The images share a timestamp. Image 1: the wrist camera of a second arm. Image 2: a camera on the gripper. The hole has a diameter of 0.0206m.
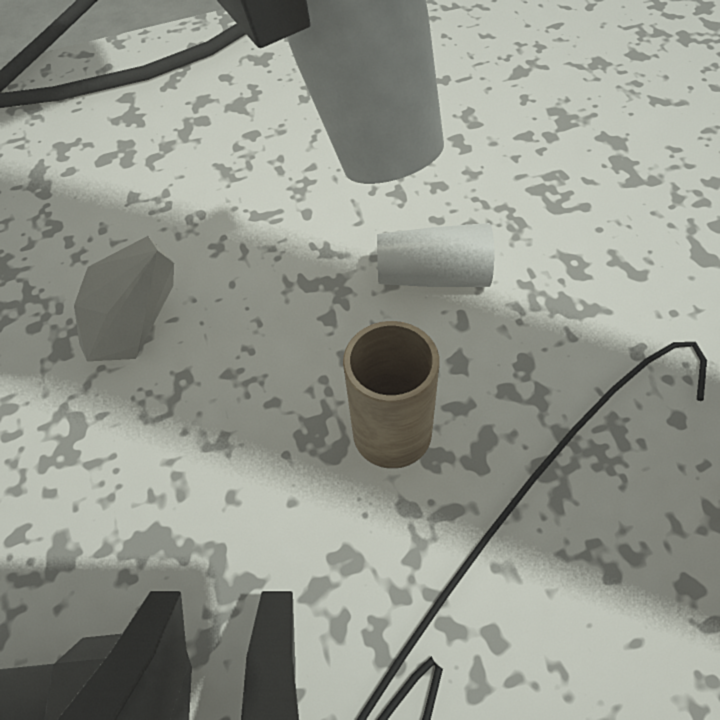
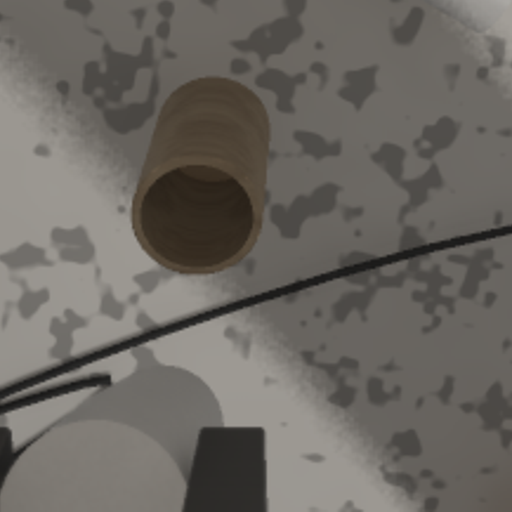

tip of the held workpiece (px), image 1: (393, 156)
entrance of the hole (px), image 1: (391, 359)
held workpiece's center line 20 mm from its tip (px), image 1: (358, 28)
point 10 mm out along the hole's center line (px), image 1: (390, 336)
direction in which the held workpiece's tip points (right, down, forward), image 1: [0.29, 0.71, 0.64]
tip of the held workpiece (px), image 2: (162, 428)
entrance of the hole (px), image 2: (196, 216)
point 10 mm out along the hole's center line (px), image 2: (191, 242)
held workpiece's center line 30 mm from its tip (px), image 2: (110, 499)
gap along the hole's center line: 62.8 mm
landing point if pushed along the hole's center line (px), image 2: (200, 219)
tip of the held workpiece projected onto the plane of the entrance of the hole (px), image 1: (394, 359)
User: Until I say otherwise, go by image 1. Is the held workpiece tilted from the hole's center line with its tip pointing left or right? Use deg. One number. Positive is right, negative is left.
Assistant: 14.1
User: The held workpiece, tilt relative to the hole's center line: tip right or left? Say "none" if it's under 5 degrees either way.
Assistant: right
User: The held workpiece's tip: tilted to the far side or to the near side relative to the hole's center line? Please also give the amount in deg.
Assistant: near side, 15.4 degrees
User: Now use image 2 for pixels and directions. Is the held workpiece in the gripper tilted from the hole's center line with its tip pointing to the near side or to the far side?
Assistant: far side
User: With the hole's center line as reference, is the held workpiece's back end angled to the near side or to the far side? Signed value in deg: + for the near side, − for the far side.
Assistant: 19.1
